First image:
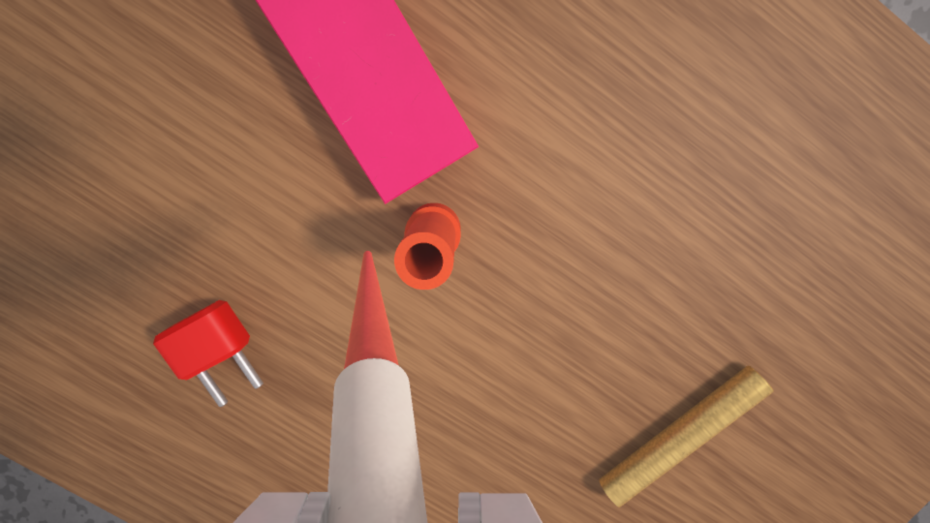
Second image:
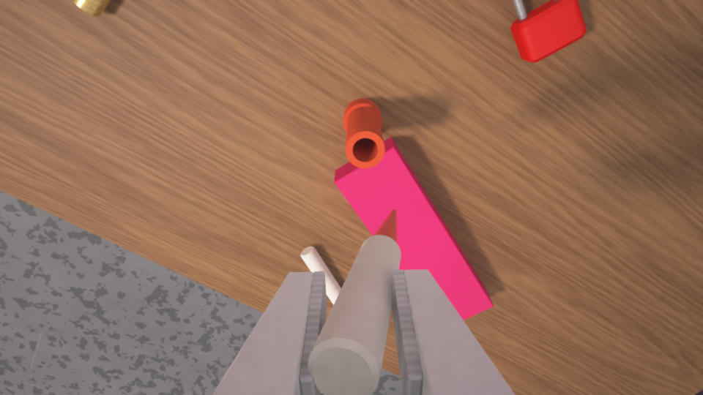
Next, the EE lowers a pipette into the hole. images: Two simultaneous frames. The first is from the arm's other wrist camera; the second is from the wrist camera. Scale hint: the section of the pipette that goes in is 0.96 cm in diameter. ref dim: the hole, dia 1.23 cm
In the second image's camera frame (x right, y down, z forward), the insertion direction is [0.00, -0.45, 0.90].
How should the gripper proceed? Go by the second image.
Swing the pipette's back end 8.2° right and 15.1° away from the camera, pivoting on its tip. Move the pipette 9 mm left and 13 mm towards the camera. Then guide it straight in.
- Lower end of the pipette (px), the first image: (367, 254)
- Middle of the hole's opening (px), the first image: (423, 261)
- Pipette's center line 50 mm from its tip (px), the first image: (372, 396)
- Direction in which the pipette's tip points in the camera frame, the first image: [-0.18, -0.45, 0.88]
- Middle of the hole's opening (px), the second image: (365, 150)
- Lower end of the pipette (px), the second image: (394, 211)
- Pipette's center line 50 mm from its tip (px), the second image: (379, 256)
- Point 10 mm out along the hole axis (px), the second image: (365, 157)
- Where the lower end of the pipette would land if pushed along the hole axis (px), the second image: (386, 171)
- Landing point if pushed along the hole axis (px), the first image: (391, 226)

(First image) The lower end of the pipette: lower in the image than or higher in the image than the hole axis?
Higher

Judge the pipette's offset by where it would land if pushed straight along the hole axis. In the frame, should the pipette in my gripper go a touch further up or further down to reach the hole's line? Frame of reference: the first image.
down
